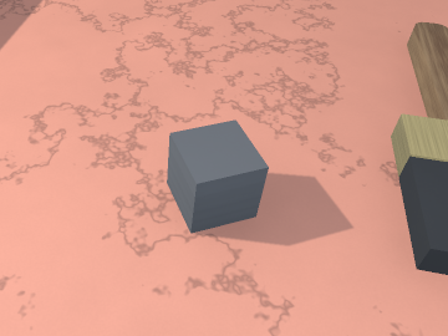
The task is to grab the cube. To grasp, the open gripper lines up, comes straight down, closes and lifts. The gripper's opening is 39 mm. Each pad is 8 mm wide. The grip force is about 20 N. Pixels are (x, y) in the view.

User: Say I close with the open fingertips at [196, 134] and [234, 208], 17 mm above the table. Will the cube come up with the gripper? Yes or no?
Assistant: Yes
